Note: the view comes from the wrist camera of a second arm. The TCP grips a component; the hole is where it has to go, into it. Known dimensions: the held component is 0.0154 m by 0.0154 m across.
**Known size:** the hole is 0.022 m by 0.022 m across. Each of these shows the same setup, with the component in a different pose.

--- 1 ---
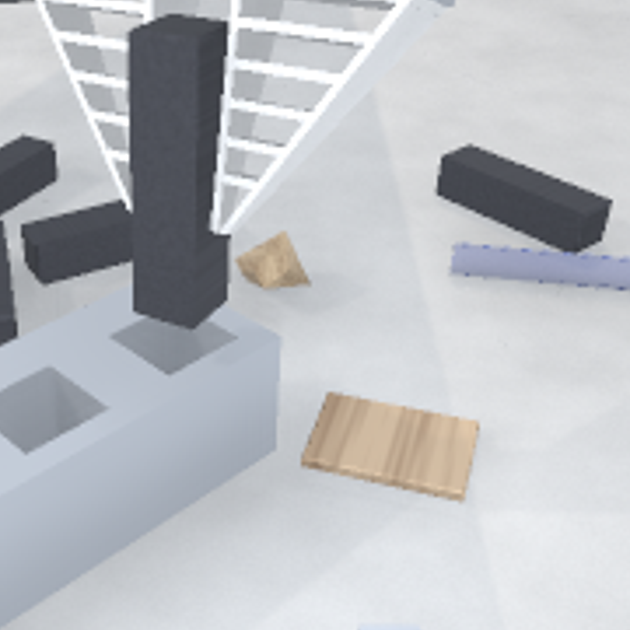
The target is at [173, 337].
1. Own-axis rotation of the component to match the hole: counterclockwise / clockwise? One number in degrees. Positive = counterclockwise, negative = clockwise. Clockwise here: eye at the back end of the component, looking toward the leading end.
-18
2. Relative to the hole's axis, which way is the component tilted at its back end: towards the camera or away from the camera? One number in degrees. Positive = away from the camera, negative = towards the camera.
3
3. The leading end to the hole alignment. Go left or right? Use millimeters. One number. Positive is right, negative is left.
-2.0
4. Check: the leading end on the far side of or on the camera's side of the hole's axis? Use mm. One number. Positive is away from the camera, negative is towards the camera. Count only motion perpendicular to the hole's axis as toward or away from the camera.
-5.9

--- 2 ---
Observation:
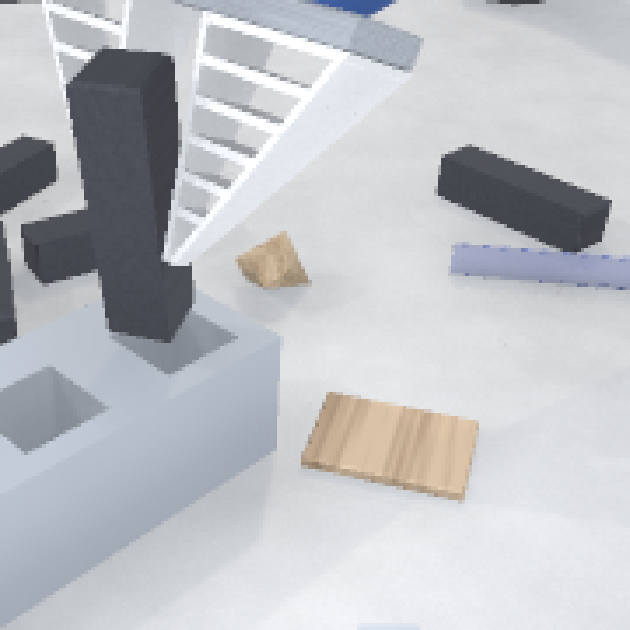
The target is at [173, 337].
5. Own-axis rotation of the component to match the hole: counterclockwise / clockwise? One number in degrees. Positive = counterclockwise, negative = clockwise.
-26
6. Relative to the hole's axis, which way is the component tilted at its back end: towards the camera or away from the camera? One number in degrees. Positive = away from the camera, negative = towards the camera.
-6
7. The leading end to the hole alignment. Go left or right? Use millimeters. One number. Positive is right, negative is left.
4.7
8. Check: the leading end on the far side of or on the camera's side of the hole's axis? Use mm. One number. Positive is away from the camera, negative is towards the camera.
-2.4

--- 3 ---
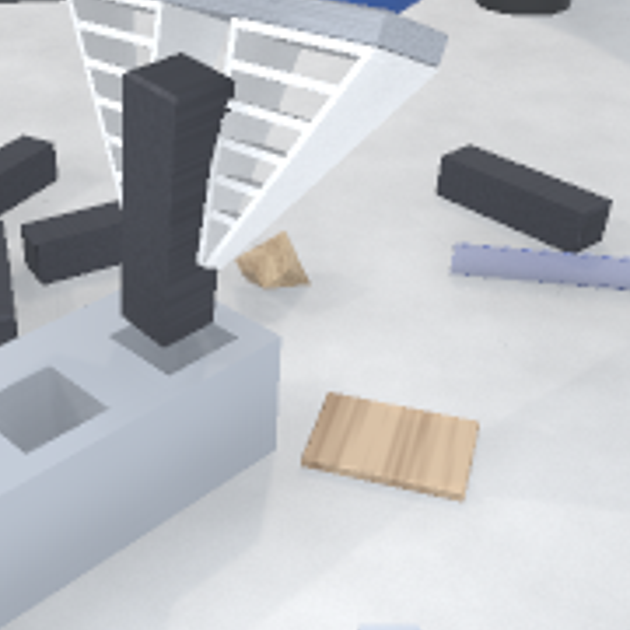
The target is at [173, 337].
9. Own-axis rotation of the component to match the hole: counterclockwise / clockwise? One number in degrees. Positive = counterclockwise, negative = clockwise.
0
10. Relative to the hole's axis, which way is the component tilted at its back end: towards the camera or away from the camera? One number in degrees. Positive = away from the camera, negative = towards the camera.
-6
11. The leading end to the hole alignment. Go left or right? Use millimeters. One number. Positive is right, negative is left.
1.4
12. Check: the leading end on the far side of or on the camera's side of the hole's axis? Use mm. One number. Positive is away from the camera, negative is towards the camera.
1.5

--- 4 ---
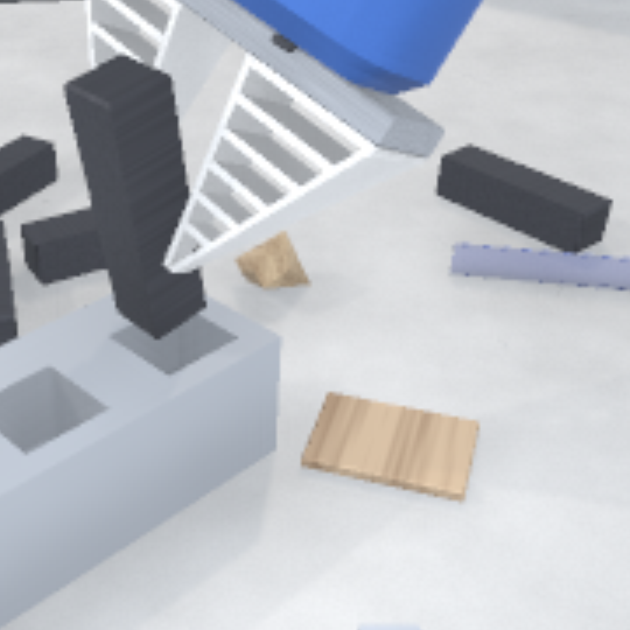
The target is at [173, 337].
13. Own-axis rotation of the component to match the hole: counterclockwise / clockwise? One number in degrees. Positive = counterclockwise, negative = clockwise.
2
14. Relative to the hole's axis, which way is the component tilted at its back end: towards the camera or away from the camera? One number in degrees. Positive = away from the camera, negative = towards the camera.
-8
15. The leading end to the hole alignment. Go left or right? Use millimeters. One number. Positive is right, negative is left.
2.4
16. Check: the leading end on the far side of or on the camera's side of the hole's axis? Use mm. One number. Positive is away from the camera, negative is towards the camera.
6.7

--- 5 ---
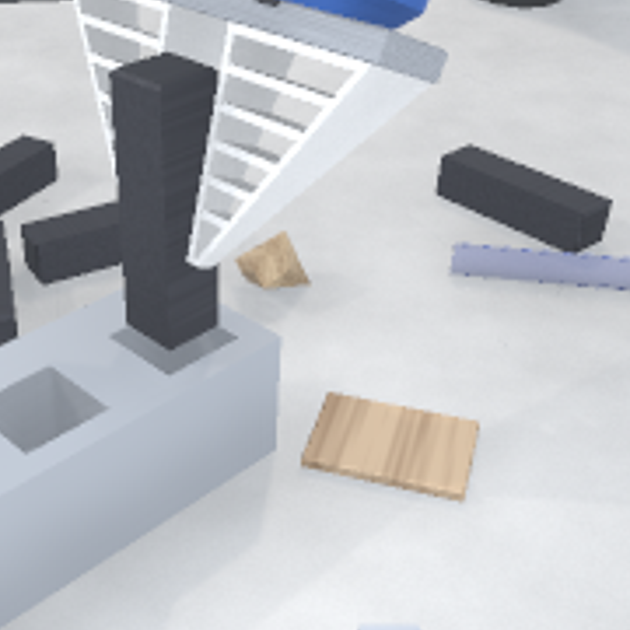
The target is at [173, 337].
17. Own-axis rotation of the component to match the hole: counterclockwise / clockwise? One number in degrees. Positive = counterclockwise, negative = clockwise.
0
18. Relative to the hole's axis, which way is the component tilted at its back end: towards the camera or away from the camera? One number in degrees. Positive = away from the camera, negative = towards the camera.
0
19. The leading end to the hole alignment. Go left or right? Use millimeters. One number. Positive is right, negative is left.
0.0
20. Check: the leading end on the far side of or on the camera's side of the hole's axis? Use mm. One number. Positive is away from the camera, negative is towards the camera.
0.0

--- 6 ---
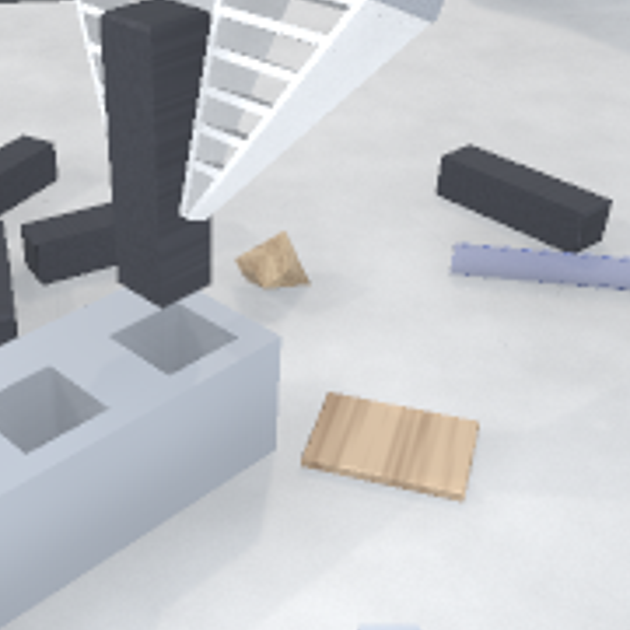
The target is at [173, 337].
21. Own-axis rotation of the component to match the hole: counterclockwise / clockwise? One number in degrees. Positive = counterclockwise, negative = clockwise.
0
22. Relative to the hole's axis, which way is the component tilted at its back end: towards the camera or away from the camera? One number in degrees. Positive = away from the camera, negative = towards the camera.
0
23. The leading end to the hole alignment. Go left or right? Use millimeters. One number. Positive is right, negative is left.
1.4
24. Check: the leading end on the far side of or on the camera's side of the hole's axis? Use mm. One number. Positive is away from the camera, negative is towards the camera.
1.6

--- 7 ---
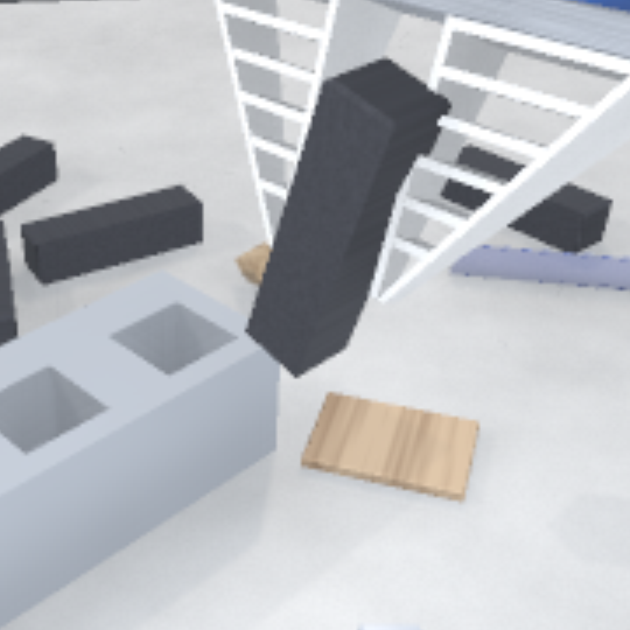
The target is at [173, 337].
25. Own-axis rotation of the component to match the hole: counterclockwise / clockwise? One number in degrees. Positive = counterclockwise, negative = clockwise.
0
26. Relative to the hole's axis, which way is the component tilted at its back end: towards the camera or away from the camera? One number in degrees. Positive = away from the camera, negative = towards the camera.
-11
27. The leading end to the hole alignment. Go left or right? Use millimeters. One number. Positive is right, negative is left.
-27.2
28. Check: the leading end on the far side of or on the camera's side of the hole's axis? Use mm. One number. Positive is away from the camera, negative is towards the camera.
-20.1

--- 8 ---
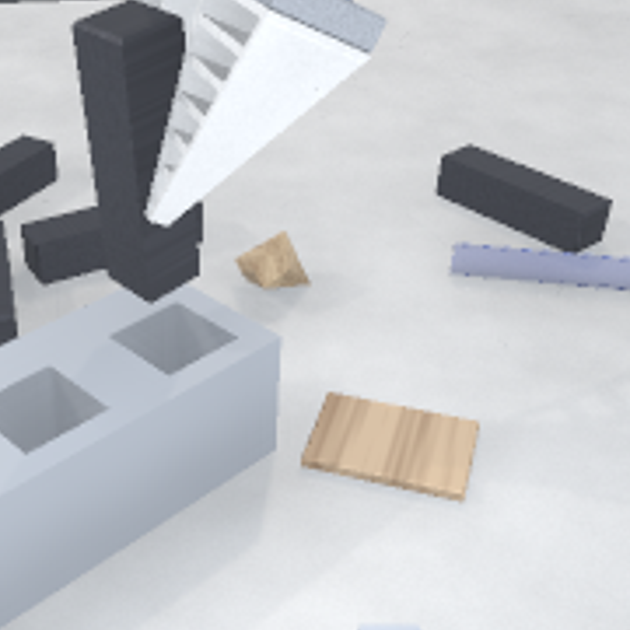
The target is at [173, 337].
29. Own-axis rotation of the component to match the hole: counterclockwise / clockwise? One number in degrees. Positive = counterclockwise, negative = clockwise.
0
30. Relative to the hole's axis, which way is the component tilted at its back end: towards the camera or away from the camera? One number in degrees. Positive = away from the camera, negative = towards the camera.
-5
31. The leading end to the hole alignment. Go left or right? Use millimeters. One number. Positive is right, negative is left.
3.9
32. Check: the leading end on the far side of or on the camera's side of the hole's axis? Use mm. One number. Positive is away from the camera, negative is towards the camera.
6.7
